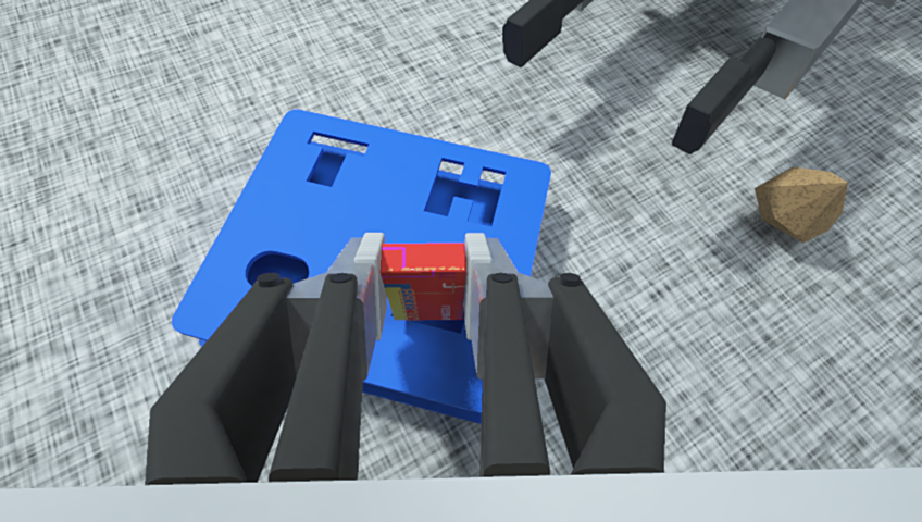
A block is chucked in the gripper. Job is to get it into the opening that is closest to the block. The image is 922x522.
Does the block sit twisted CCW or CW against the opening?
It sits twisted 16° CCW.
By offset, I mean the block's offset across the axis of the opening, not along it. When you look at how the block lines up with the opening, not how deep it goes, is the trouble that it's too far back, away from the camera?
No
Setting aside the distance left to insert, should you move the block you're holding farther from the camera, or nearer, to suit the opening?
Farther
